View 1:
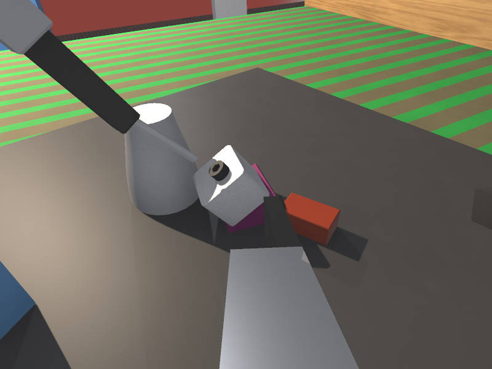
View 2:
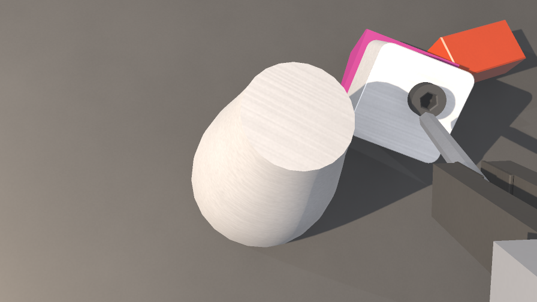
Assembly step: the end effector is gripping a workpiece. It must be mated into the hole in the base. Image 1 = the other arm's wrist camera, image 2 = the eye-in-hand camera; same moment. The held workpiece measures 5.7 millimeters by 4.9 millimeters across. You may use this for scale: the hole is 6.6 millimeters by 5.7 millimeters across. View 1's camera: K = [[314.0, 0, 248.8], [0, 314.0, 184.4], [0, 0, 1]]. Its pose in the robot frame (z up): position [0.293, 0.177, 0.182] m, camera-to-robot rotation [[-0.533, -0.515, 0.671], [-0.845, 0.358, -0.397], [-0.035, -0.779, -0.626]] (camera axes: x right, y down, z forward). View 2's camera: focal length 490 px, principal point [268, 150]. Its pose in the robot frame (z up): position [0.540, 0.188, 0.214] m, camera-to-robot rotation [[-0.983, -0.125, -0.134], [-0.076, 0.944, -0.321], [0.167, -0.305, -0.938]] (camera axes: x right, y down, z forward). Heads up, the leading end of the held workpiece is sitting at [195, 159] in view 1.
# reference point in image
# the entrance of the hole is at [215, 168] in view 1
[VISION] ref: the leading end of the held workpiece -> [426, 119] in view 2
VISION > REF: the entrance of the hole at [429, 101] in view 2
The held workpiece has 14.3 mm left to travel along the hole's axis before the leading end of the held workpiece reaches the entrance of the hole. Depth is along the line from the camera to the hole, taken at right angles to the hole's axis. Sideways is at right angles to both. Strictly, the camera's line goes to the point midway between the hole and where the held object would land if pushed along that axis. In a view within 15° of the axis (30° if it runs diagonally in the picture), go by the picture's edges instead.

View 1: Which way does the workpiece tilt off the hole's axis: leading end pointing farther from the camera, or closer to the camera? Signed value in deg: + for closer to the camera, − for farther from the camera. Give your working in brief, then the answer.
Leading end at [195, 159]
30 mm back along its center line: [158, 136]
If it were straight, that would be at [162, 131]
The difference has a component of 0.2 px farther from the camera
At about 0.65 px/mm, that's 0.2 / 0.65 = 0.3 mm
Its tail end leans asin(0.3 / 30) = 1° that way, so its leading end points closer to the camera
=> 1
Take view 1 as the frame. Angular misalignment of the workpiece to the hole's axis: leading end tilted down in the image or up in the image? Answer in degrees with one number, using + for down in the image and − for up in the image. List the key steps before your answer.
Leading end at [195, 159]
30 mm back along its center line: [158, 136]
If it were straight, that would be at [162, 131]
The difference has a component of 6.3 px down in the image
At about 1.63 px/mm, that's 6.3 / 1.63 = 3.9 mm
Its tail end leans asin(3.9 / 30) = 7° that way, so its leading end points up in the image
=> -7
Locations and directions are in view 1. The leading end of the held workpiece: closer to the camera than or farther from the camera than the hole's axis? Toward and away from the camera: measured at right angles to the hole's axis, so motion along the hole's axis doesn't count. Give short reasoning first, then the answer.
View 1: leading end at [195, 159], hole at [215, 168]
View 2: leading end at [426, 119], hole at [429, 101]
Let g be the gap along the axis, d the offset away from view 1's camera, and s the offset downward in view 1
s ≈ 4.5 mm
In view 1 it looks 14.2 mm out along the axis: 0.83 g + 0.55 d - 0.01 s = 14.2
In view 2 it looks 2.5 mm out along the axis: 0.31 g - 0.87 d + 0.38 s = 2.5
Solving: g = 14.4 mm, d = 4.2 mm
=> farther
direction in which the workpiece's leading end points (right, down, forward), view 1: [0.65, 0.42, 0.63]
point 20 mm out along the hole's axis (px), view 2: [445, 110]
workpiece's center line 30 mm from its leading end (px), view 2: [450, 150]
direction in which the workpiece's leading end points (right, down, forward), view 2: [0.06, -0.37, 0.93]
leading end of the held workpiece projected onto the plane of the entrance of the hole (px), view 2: [416, 112]
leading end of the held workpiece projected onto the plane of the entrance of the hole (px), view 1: [209, 170]
